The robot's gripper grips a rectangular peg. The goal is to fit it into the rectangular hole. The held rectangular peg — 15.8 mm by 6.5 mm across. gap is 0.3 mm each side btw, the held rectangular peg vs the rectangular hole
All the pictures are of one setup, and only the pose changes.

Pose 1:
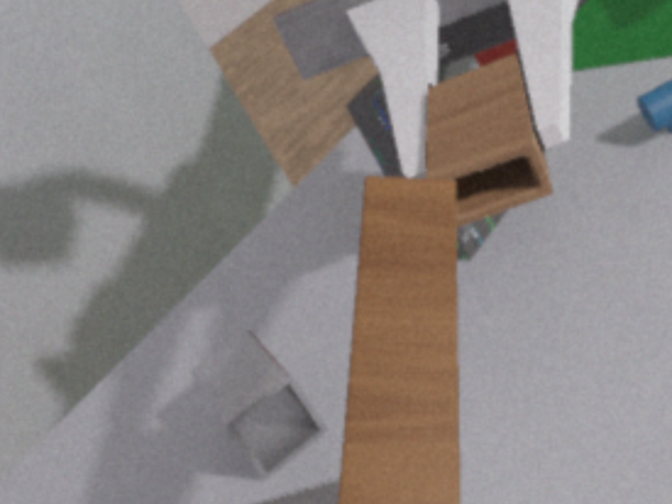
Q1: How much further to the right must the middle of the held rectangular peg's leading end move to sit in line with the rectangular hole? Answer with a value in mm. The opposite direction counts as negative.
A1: +14
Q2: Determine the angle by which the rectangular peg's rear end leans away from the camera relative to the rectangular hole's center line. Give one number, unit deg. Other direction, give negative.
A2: +16
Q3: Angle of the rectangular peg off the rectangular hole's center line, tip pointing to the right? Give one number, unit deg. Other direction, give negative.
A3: +1
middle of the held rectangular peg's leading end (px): (409, 190)
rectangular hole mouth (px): (490, 187)
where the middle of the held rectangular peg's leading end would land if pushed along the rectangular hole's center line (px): (410, 170)

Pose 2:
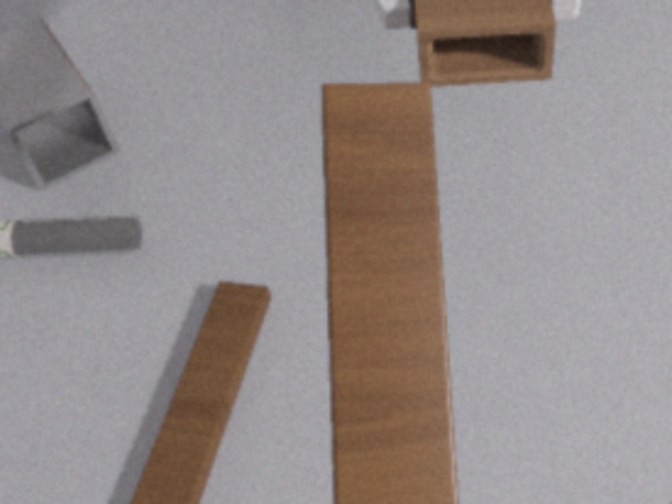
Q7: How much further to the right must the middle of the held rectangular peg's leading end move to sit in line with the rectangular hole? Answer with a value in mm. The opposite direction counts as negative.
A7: +17
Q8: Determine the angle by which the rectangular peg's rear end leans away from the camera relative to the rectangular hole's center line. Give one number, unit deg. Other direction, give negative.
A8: +26
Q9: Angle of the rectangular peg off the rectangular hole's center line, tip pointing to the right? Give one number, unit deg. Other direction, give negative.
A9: +1
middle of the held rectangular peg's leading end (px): (375, 90)
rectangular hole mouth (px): (486, 56)
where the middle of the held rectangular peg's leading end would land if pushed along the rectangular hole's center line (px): (374, 56)

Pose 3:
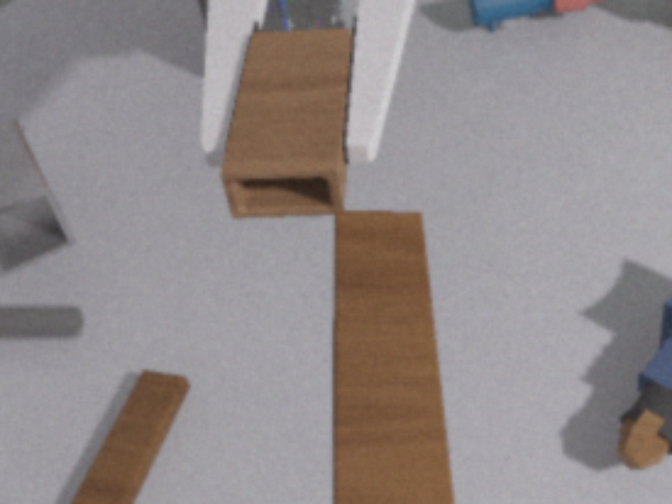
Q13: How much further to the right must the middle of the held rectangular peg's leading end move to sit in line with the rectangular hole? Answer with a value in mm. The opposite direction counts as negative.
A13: -17
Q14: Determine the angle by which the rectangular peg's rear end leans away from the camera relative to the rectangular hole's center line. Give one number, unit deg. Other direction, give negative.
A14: -7
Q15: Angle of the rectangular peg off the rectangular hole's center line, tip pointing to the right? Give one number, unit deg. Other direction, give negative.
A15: -3
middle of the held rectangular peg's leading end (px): (377, 224)
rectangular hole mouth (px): (283, 195)
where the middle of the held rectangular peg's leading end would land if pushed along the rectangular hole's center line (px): (378, 212)

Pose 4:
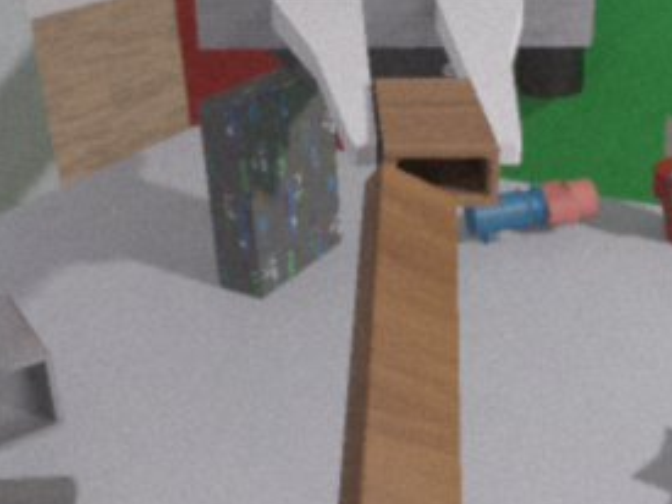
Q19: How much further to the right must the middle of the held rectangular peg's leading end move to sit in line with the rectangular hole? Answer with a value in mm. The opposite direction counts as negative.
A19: +6
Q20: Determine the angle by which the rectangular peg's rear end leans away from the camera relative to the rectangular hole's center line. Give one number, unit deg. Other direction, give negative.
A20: +21
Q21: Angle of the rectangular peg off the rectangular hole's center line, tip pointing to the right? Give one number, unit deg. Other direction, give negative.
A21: +10
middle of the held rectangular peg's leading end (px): (410, 190)
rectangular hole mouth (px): (441, 178)
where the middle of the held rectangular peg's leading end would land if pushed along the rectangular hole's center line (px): (408, 180)

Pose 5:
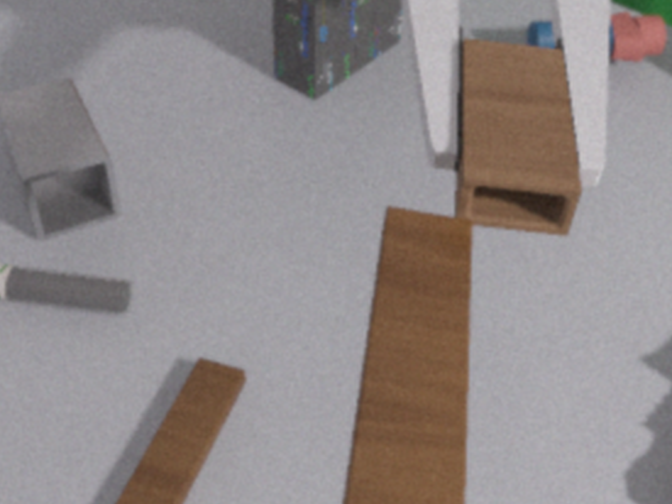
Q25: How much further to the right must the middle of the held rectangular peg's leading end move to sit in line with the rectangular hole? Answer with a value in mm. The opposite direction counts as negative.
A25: +16
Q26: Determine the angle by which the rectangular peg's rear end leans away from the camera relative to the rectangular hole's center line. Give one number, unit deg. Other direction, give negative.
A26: -5
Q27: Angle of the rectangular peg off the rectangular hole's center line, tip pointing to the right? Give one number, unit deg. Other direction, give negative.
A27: +1
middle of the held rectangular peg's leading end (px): (427, 226)
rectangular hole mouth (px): (517, 207)
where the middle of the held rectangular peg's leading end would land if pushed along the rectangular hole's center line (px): (427, 223)

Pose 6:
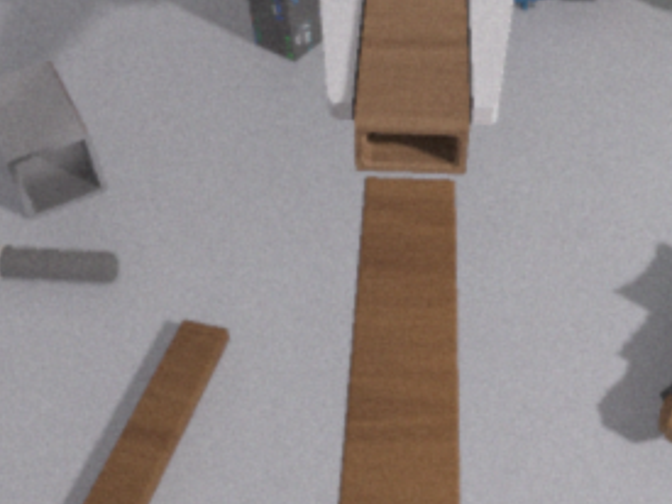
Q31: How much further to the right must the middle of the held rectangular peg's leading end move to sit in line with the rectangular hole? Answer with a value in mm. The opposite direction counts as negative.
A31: 0
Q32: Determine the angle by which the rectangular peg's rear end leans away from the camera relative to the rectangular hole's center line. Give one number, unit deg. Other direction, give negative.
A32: 0
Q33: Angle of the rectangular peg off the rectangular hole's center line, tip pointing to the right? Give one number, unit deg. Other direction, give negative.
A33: 0
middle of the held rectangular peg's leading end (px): (409, 190)
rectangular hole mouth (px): (411, 151)
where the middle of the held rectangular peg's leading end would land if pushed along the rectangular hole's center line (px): (411, 151)

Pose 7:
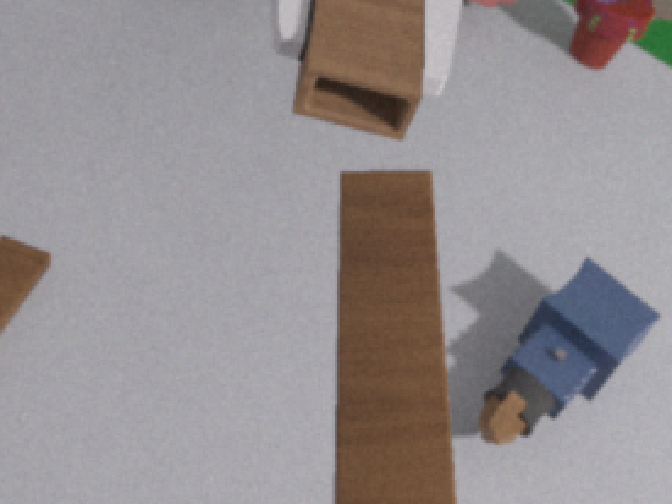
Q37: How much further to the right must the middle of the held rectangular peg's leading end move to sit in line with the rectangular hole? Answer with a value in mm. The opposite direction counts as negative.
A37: -6
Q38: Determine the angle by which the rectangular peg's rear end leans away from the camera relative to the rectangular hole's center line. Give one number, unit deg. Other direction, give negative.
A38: +1
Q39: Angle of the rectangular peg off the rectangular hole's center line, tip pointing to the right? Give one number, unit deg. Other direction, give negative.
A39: -3
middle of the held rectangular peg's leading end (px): (385, 183)
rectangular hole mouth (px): (356, 105)
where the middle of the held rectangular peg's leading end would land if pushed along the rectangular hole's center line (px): (387, 138)

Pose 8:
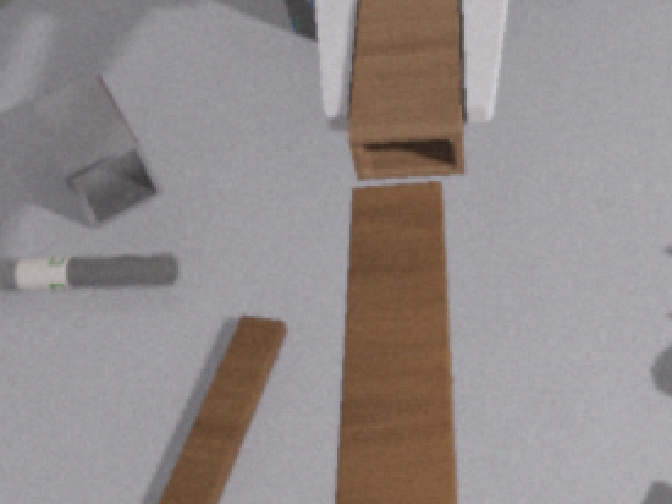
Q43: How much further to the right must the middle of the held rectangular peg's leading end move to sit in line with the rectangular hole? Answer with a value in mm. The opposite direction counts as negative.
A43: +1
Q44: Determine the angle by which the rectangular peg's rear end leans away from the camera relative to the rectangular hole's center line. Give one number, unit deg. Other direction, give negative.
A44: -5
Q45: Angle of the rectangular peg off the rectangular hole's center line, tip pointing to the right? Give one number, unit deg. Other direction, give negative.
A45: -1
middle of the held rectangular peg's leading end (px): (398, 197)
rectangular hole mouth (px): (407, 157)
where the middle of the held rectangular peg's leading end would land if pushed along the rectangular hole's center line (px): (400, 150)
